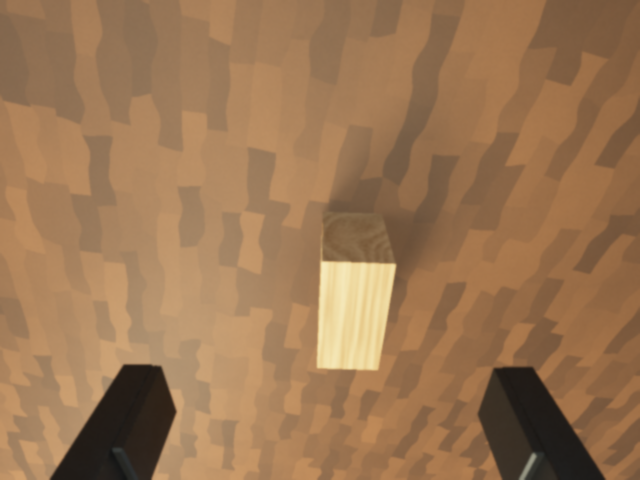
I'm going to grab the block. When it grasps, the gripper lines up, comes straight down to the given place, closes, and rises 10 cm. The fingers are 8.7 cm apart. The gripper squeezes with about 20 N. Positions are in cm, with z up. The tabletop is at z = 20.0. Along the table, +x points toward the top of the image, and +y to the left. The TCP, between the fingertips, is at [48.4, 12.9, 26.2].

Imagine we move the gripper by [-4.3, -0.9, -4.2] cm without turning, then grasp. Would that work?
No.

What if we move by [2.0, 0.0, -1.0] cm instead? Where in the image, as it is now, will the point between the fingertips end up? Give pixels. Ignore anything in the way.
[326, 309]

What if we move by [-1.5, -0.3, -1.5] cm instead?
[333, 379]

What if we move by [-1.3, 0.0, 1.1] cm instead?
[325, 454]

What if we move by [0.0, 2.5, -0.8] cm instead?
[240, 365]
